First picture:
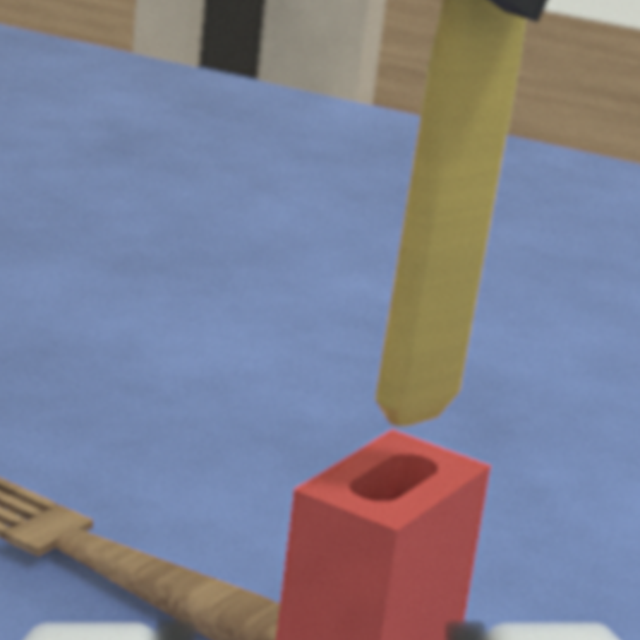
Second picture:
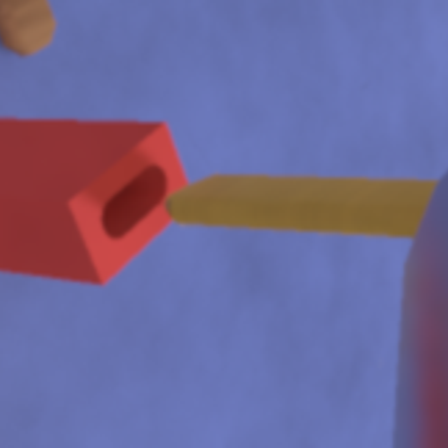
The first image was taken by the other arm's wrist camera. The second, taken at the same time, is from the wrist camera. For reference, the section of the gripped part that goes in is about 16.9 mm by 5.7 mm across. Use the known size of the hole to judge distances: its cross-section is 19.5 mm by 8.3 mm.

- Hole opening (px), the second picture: (135, 201)
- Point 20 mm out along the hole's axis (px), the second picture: (217, 207)
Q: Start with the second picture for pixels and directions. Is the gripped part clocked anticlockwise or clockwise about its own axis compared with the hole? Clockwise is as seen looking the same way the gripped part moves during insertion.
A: Clockwise
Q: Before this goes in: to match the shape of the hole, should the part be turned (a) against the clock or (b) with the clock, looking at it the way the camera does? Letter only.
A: a
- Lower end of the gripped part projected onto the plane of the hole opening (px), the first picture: (405, 471)
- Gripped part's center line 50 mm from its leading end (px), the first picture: (469, 96)
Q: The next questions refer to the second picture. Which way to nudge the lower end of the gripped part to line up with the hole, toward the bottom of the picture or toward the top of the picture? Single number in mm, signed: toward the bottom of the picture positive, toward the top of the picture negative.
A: 1.3
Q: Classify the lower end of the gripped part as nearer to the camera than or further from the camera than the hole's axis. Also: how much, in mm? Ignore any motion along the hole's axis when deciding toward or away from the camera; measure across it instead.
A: Further, 2.5 mm
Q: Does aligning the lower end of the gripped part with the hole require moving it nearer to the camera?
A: Yes
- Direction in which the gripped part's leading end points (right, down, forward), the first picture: [-0.12, 0.90, 0.41]
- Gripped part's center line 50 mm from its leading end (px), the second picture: (422, 208)
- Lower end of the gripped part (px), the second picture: (181, 197)
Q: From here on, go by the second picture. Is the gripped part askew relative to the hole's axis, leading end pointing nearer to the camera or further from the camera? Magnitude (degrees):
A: Nearer, 2°
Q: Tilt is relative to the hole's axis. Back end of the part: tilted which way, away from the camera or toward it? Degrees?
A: Away from the camera, 2°
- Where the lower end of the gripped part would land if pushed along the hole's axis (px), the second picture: (145, 195)
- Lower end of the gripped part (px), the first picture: (413, 418)
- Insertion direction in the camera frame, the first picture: [-0.09, 0.89, 0.45]
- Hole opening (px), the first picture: (394, 477)
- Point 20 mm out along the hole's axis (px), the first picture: (412, 357)
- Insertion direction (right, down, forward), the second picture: [-0.82, -0.04, 0.57]
